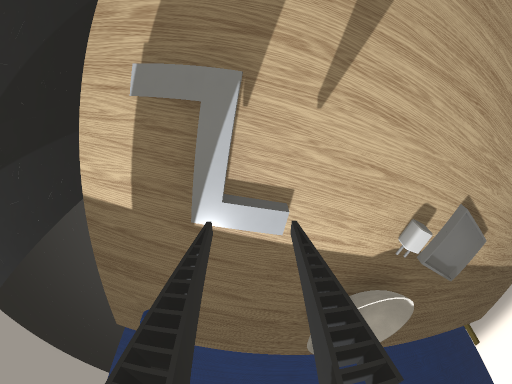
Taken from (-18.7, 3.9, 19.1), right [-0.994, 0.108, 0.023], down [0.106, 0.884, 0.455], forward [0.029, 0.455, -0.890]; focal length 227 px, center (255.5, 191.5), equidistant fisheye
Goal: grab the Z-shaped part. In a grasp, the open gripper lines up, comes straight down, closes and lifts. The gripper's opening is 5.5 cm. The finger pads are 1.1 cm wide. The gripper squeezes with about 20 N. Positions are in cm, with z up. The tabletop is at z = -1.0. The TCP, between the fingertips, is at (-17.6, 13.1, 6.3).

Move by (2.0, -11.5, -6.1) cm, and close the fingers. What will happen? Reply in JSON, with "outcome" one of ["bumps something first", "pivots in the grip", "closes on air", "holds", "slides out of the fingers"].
{"outcome": "bumps something first"}

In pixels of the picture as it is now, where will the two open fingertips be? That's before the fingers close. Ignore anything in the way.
(176, 66) and (244, 61)

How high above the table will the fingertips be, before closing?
1.2 cm

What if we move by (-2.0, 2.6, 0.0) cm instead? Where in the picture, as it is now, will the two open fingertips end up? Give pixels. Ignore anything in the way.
(245, 252) and (316, 250)

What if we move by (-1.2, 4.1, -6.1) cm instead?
(240, 223) and (294, 222)

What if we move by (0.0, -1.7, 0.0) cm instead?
(207, 207) and (290, 206)

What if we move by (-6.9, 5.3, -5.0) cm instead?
(298, 233) and (348, 230)

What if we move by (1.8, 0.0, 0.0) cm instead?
(187, 229) and (265, 229)

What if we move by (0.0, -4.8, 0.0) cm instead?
(197, 163) and (288, 162)

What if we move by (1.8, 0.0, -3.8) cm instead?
(198, 203) and (263, 202)
